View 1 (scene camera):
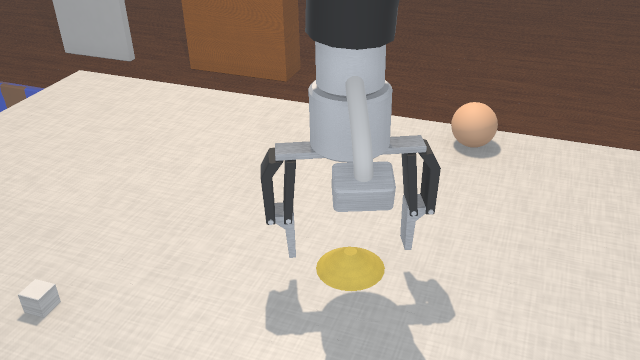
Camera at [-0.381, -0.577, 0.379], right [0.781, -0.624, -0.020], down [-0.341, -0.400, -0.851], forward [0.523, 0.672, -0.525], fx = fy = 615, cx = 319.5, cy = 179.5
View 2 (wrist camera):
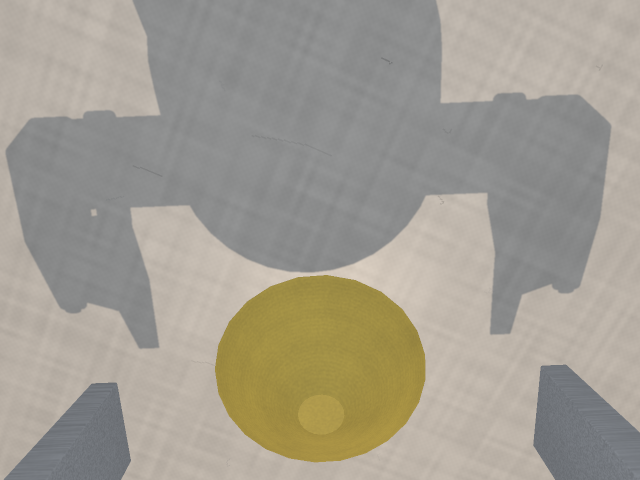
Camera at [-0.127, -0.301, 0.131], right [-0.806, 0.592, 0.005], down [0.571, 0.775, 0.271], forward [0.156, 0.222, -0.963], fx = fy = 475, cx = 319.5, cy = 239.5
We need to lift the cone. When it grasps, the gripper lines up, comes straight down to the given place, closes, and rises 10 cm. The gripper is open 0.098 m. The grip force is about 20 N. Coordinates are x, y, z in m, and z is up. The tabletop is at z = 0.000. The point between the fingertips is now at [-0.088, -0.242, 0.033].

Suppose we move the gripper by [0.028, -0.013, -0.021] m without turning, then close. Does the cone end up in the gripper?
No.

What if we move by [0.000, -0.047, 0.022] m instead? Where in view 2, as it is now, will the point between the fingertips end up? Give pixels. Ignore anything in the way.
[172, 303]

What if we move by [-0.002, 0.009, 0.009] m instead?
[362, 464]

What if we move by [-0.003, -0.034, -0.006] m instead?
[255, 290]

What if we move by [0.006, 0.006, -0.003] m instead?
[322, 435]

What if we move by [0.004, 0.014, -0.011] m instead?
[347, 434]
